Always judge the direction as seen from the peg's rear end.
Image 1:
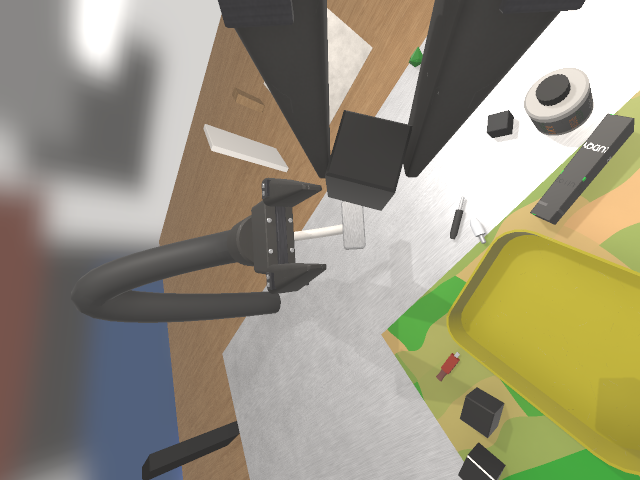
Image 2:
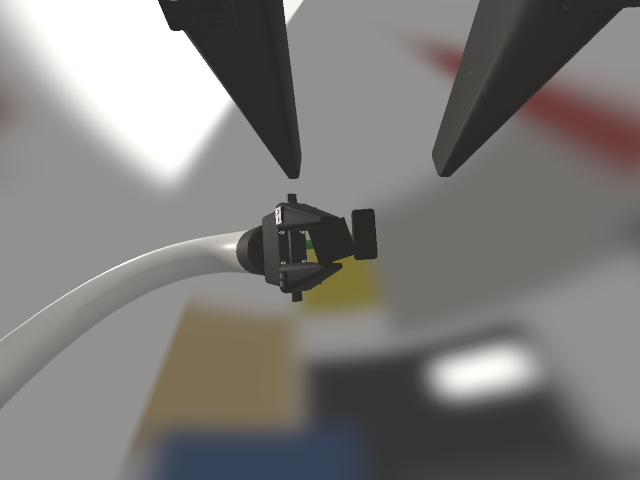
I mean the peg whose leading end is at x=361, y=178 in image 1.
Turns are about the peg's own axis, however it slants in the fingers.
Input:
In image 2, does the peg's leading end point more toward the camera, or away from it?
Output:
toward
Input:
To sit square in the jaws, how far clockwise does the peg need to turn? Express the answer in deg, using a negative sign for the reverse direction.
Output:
-15
